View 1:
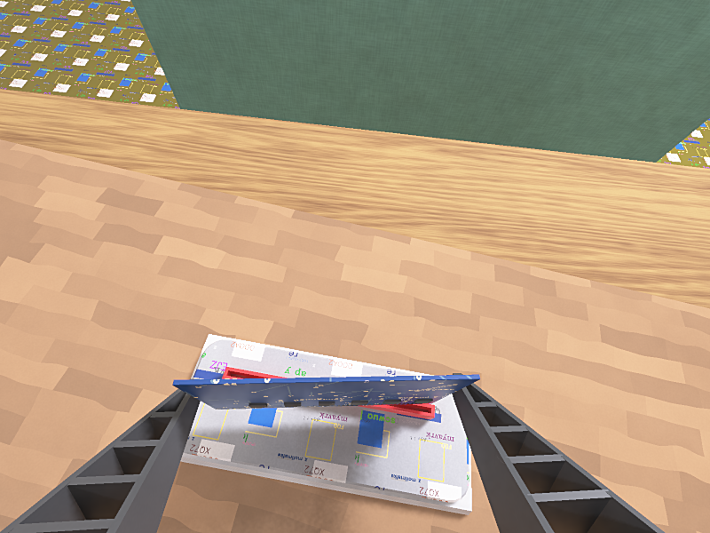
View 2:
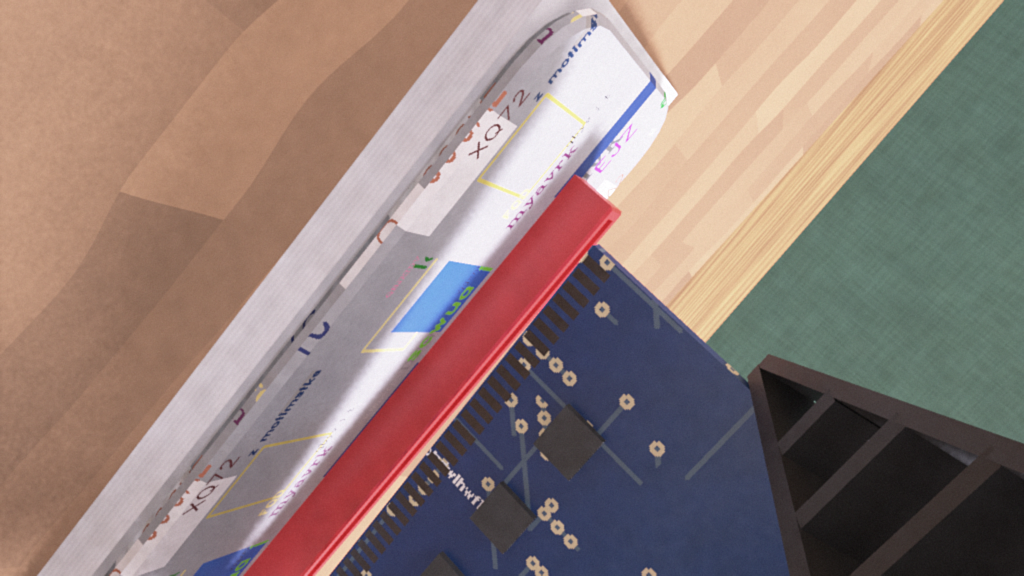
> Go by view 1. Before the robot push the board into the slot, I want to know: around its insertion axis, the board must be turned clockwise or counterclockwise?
Clockwise

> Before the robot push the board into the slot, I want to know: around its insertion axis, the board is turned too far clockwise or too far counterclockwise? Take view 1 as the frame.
Too far counterclockwise

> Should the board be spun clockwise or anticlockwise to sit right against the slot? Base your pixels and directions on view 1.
clockwise

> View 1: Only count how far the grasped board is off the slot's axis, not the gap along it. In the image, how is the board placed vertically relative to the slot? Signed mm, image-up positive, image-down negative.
-6.3 mm

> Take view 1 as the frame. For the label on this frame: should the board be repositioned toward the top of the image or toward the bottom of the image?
Top
